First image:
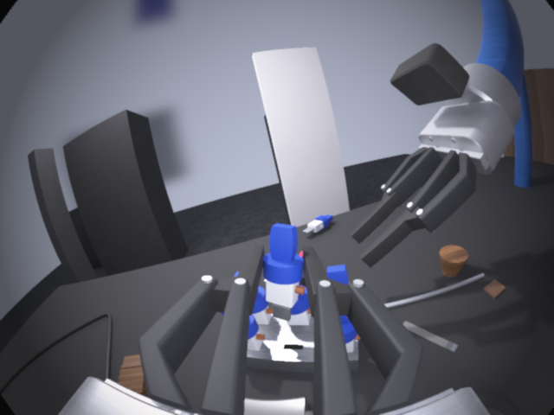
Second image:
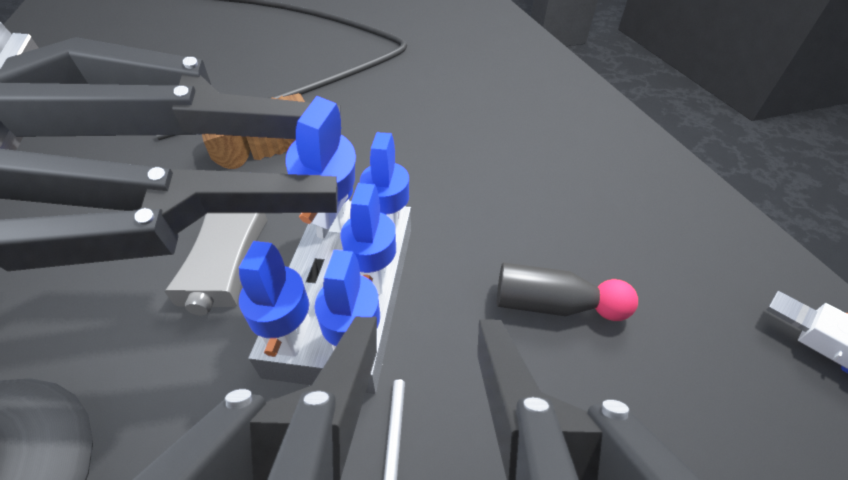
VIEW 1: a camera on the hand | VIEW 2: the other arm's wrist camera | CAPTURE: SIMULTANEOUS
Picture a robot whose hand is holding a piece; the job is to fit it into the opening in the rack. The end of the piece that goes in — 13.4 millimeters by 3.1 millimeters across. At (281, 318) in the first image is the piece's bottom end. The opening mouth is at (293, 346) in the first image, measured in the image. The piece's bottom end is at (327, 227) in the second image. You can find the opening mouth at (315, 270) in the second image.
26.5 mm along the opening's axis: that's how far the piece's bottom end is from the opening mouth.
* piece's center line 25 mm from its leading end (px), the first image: (282, 290)
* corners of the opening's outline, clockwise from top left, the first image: (284, 344), (303, 344), (302, 349), (283, 348)
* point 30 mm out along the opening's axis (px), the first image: (285, 324)
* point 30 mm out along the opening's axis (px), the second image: (303, 228)
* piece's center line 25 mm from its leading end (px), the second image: (324, 196)
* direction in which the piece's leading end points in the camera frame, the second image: [-0.15, 0.48, 0.86]
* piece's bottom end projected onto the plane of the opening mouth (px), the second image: (335, 264)
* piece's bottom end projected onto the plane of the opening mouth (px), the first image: (288, 338)
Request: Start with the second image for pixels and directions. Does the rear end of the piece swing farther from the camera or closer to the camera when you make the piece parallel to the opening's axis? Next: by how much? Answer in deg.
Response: 15° farther
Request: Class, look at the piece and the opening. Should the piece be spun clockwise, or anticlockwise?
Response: anticlockwise
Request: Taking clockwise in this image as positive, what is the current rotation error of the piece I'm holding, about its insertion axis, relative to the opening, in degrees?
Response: +12°
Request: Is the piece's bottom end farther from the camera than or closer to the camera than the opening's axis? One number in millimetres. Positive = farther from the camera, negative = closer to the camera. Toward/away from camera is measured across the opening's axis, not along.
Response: 1
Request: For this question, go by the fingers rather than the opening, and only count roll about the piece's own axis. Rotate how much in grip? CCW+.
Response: +24°
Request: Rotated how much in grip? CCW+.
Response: -24°
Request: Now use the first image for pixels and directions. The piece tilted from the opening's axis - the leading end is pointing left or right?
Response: left
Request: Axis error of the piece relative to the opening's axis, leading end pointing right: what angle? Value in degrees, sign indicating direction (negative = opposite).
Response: -15
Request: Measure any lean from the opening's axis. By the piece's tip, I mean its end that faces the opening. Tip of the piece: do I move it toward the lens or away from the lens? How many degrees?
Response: Away from the lens, 4°
